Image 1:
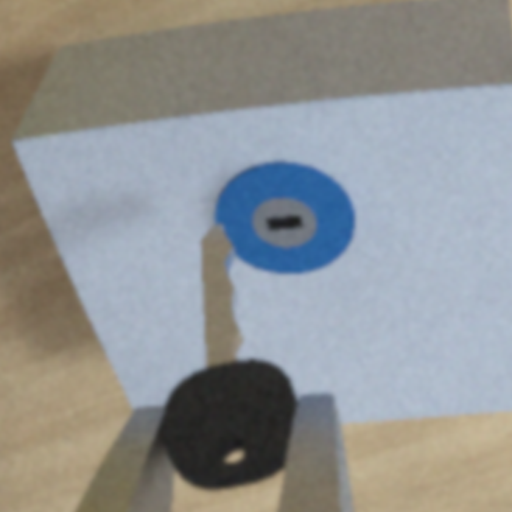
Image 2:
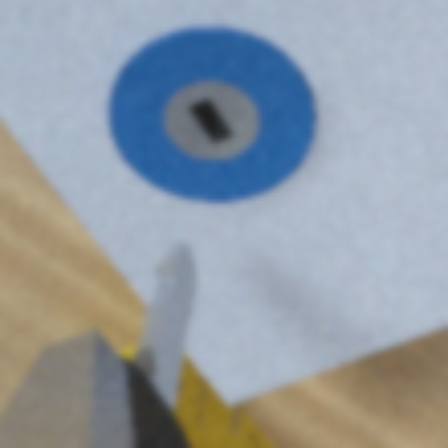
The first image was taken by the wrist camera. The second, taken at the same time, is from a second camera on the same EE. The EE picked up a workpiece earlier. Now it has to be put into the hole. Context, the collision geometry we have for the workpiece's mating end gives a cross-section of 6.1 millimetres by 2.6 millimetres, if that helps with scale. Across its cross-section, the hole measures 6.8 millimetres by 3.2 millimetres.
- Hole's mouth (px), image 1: x=284, y=222
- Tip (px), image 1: x=218, y=229
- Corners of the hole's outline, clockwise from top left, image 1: x=265, y=218, x=300, y=214, x=303, y=227, x=268, y=231
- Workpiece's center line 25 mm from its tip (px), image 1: x=225, y=336
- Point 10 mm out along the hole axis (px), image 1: x=279, y=258
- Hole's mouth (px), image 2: x=211, y=121
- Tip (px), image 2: x=179, y=250
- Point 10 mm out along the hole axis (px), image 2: x=205, y=169
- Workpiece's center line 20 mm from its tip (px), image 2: x=160, y=339
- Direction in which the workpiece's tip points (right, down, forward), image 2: [-0.10, -0.56, 0.82]
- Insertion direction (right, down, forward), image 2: [-0.11, -0.70, 0.71]
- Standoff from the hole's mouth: 11.0 mm
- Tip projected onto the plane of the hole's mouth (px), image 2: x=186, y=196
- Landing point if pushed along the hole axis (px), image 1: x=227, y=190
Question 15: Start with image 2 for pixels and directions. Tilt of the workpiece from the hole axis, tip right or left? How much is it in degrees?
3° right
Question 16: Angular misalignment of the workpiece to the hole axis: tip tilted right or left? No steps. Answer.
Right
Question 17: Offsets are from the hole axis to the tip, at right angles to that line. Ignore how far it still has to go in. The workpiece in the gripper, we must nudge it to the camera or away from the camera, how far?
To the camera, 12.6 mm.
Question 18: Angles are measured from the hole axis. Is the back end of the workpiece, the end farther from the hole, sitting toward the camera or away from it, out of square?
Toward the camera
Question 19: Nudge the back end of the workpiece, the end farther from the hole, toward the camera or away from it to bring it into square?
Away from it
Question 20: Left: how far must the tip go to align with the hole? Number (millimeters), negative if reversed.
-2.0
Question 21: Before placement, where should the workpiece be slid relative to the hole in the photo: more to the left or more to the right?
It should be slid more to the right.
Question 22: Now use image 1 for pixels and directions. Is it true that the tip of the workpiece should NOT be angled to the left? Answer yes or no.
yes
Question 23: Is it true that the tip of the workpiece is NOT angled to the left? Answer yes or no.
no
